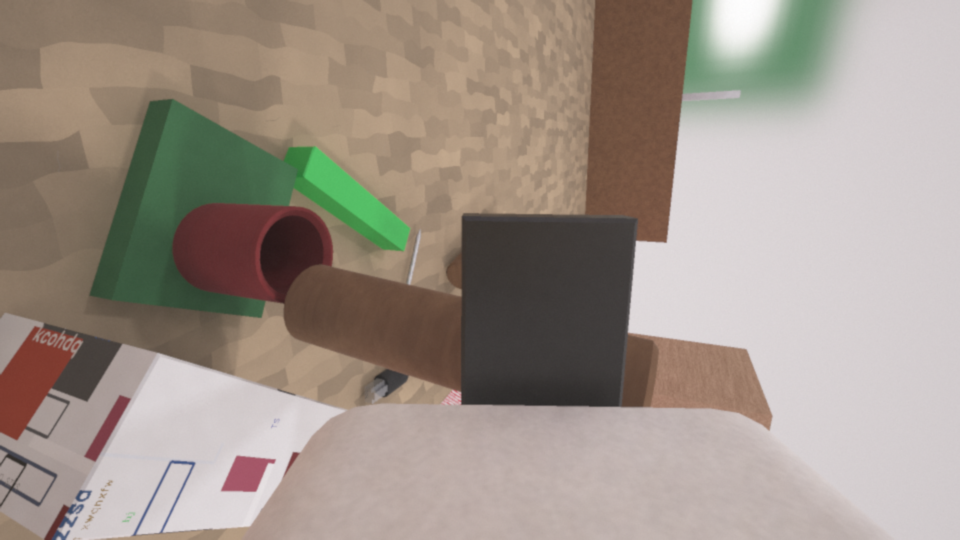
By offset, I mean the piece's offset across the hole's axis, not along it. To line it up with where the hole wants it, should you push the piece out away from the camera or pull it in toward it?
Pull in
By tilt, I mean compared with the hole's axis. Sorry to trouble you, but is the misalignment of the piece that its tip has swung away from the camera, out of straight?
No
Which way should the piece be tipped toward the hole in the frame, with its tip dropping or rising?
dropping
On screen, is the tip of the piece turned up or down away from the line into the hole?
up
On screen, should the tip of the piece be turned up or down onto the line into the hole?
down
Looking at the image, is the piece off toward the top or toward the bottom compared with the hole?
It's off toward the bottom of the image.
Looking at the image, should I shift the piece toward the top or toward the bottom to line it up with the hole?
Shift it toward the top of the image.
